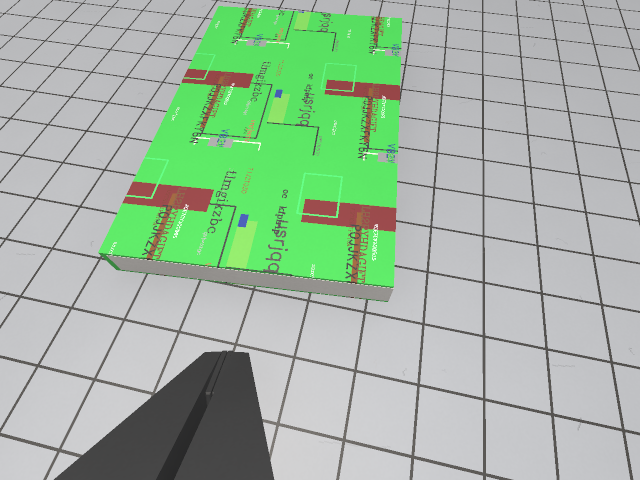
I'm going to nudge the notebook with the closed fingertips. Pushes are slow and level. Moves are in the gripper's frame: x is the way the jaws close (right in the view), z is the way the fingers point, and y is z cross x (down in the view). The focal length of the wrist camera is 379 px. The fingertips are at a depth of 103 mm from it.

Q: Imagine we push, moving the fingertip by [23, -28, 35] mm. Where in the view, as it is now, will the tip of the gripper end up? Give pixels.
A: [316, 221]

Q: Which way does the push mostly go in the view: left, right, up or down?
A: up

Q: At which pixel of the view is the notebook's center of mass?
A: [284, 121]

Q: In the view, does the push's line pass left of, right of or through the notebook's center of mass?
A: Right of it

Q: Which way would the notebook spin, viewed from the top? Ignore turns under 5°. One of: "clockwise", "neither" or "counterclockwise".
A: counterclockwise
